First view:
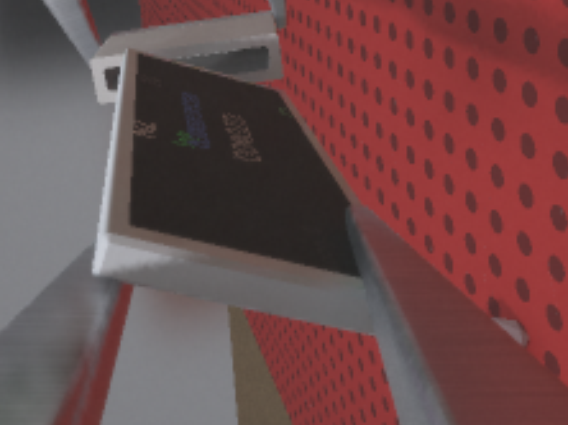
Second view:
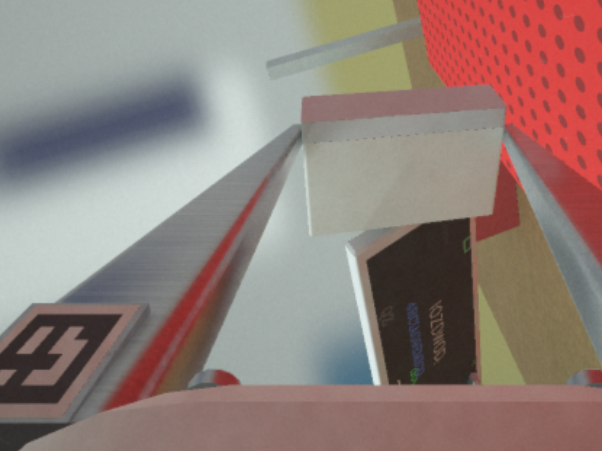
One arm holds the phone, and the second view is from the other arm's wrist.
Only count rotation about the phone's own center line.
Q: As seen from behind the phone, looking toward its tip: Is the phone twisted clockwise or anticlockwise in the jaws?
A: clockwise
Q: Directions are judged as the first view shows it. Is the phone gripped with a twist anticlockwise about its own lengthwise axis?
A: no
